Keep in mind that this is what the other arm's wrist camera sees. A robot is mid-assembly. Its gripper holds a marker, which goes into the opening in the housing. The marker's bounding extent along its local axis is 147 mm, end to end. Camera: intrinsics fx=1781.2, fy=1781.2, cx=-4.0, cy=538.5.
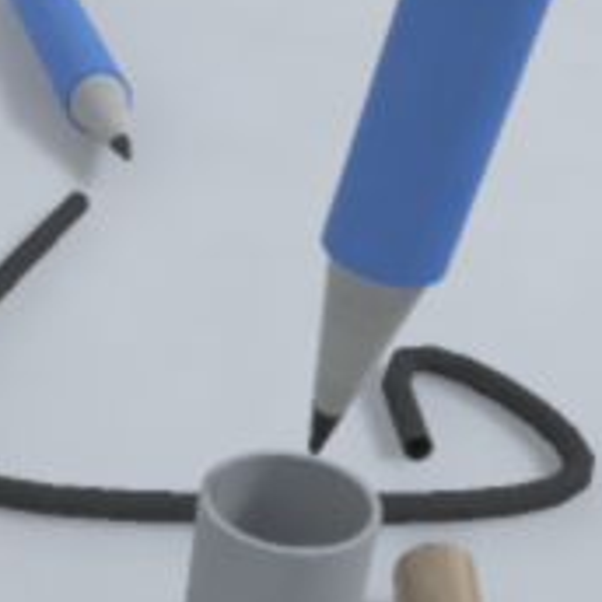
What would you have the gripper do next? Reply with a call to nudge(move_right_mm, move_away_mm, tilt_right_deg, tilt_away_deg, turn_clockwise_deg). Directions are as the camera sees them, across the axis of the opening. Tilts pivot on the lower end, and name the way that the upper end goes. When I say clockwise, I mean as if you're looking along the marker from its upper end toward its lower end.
nudge(-2.1, -4.8, -8, 2, 0)

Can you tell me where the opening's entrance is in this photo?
(290, 499)

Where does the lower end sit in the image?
(313, 451)

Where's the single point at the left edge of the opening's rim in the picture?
(210, 486)

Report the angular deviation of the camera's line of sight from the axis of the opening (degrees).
56

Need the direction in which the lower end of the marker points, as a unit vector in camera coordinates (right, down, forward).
[-0.17, 0.76, 0.63]

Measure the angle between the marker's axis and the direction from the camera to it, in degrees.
56

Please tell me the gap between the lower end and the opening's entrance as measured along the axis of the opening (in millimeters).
6.1

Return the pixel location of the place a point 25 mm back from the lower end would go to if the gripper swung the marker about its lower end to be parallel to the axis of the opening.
(340, 303)

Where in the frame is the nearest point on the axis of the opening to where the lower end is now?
(296, 466)
